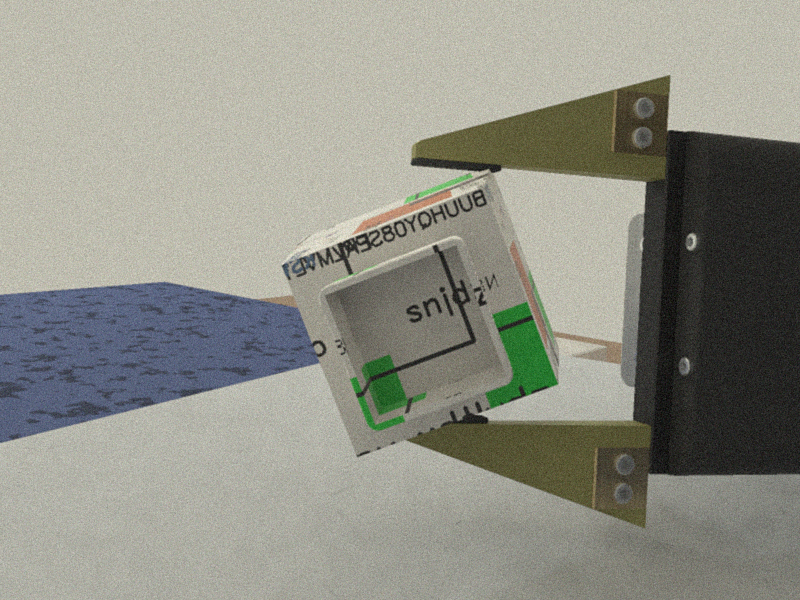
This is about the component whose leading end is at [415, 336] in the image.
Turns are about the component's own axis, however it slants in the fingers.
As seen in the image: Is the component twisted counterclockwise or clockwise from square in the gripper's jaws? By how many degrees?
Counterclockwise, 24 deg

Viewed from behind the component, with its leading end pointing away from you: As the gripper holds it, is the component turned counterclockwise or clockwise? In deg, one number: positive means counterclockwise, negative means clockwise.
-24

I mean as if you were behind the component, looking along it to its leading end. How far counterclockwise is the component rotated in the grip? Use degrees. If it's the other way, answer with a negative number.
-24

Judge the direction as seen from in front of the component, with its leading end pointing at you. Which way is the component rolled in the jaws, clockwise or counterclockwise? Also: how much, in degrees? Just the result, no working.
Counterclockwise, 24 deg
